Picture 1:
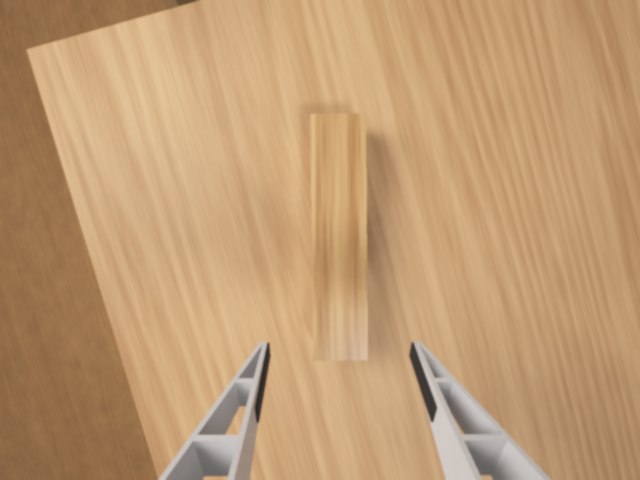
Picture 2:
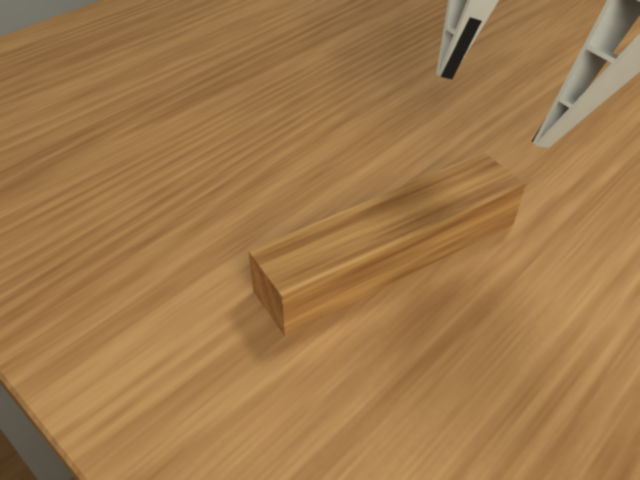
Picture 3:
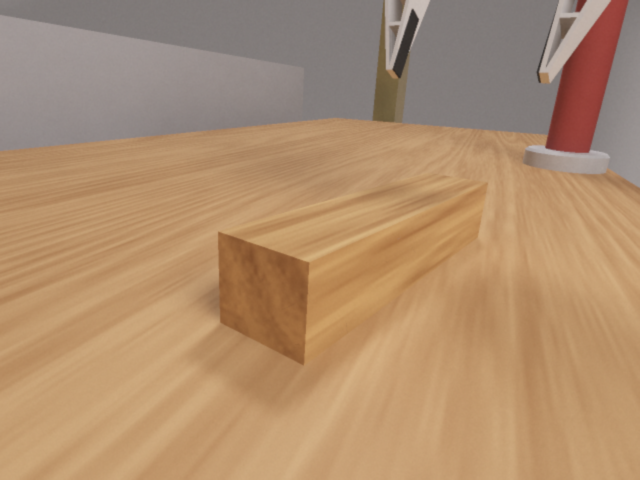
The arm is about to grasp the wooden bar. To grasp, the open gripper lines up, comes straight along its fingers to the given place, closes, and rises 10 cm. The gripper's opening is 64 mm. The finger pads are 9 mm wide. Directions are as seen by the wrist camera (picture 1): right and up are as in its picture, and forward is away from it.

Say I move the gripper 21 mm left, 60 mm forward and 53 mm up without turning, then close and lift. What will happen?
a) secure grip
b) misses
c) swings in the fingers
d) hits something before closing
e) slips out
d
